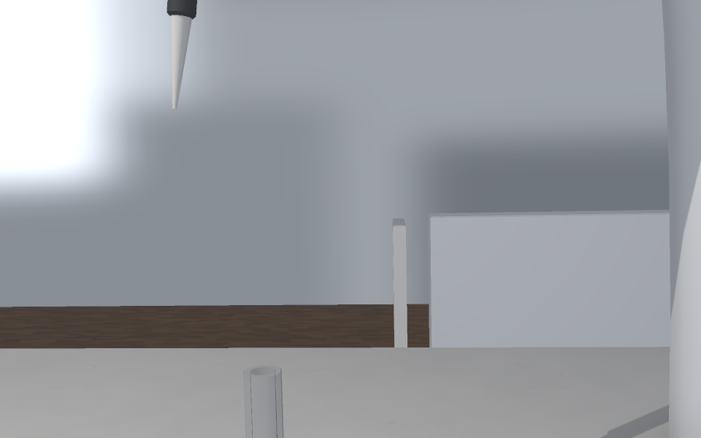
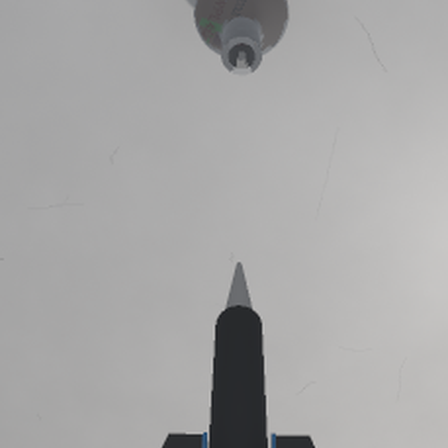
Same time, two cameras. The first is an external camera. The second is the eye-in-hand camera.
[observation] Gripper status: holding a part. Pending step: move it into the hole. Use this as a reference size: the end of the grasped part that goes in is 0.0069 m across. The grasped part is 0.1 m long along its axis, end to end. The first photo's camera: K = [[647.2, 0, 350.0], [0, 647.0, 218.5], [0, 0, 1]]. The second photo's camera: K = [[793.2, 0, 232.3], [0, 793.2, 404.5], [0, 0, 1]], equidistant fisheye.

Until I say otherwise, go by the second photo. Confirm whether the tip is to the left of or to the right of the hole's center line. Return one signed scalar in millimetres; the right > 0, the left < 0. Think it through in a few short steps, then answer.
Tip at (239, 265), hole at (241, 56)
Gap along the axis ≈ 89.8 mm
Pushed straight in, it lands at (239, 131)
Its miss has a component of 2.0 px to the left
Scale that way ≈ 3.07 px/mm
Offset = 2.0 / 3.07 = 0.7 mm
So: -0.7
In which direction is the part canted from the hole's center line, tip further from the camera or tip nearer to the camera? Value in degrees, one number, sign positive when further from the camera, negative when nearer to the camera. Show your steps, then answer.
Tip at (239, 265)
50 mm back along its center line: (238, 375)
If it were straight, that would be at (238, 401)
The difference has a component of 24.7 px nearer to the camera
At about 4.25 px/mm, that's 24.7 / 4.25 = 5.8 mm
Its rear end leans asin(5.8 / 50) = 7° that way, so its tip points further from the camera
So: 7
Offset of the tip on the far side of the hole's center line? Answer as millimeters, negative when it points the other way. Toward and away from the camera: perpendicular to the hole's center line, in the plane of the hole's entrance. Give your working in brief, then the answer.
The second photo: tip at (239, 265), hole at (241, 56)
The first photo: tip at (174, 109), hole at (262, 371)
Let g be the gap along the axis, d the offset away from the second photo's camera, and s the offset to the right in the second photo
s ≈ -0.6 mm
In the second photo it looks 48.9 mm out along the axis: 0.26 g + 0.97 d = 48.9
In the first photo it looks 87.0 mm out along the axis: 0.95 g + 0.05 d - 0.3 s = 87.0
Solving: g = 90.0 mm, d = 26.3 mm
So: 26.3
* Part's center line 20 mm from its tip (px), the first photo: (179, 48)
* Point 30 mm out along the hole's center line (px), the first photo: (259, 285)
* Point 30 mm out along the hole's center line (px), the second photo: (241, 82)
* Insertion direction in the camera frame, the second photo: [0.01, -0.65, 0.76]
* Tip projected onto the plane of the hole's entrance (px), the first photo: (186, 371)
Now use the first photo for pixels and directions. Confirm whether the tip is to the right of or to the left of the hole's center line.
Left
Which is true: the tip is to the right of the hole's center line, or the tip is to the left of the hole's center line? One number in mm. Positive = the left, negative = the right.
25.8
